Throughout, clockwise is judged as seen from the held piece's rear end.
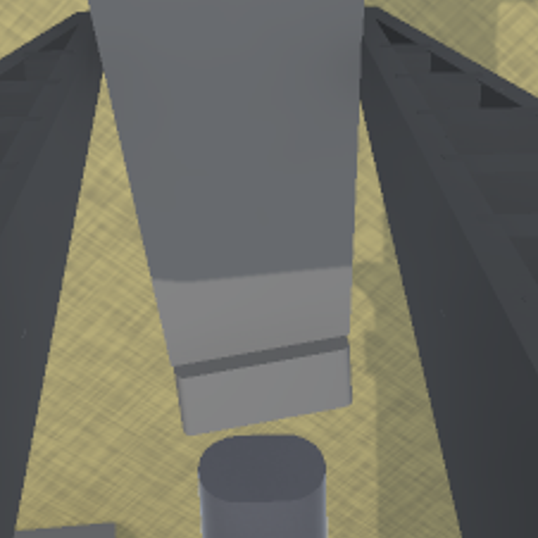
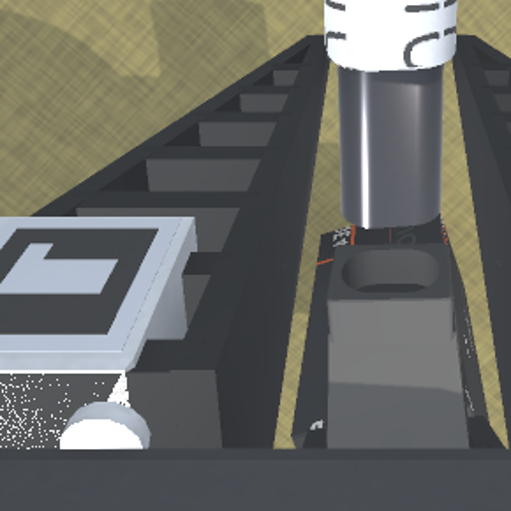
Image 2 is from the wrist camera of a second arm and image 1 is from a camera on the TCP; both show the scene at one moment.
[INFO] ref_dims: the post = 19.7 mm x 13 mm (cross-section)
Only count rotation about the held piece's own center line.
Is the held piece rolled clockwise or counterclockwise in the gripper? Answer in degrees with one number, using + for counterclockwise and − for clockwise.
9

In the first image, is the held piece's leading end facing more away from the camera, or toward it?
Away

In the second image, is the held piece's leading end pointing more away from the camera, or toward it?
Toward
